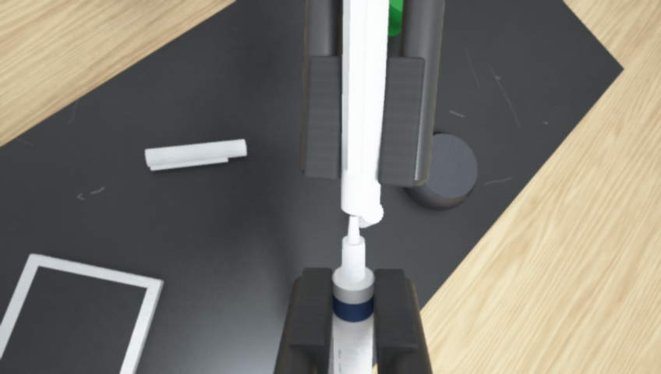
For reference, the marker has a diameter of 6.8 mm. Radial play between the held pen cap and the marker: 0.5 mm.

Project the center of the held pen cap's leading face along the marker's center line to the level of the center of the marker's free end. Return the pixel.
[360, 216]
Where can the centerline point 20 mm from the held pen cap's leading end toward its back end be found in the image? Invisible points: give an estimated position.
[362, 134]
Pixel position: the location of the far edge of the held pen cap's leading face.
[360, 200]
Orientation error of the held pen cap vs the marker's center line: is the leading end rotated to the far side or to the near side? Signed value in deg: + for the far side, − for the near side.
-4
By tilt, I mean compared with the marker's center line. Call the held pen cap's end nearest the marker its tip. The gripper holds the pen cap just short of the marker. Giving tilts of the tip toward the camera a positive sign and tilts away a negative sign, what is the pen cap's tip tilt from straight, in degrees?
+4°
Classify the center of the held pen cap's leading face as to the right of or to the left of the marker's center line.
Right
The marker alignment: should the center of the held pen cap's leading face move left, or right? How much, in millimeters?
1.7 mm left
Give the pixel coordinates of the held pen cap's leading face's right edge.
[379, 208]
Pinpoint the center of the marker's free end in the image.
[353, 215]
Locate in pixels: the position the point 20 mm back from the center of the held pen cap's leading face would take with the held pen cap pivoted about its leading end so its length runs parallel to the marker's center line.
[361, 135]
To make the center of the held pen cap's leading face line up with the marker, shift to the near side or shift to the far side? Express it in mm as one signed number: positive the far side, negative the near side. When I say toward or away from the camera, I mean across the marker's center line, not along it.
0.6
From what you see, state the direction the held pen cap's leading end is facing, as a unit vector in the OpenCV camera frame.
[0.00, 0.94, 0.35]
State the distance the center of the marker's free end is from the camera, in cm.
11.0 cm
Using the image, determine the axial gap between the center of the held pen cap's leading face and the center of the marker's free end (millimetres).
2.6
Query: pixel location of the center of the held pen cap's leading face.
[360, 208]
